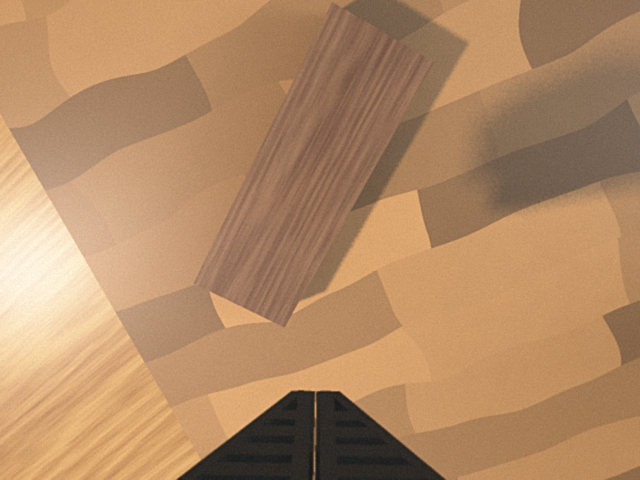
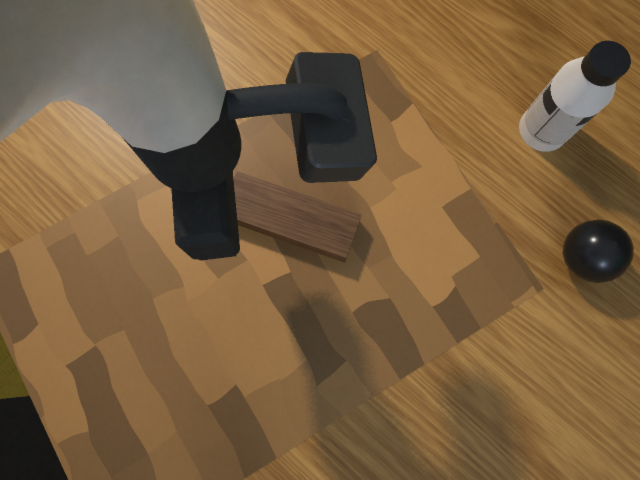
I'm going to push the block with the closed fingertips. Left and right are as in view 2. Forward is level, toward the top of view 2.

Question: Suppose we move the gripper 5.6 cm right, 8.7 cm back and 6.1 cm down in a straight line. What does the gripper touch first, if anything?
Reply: Nothing
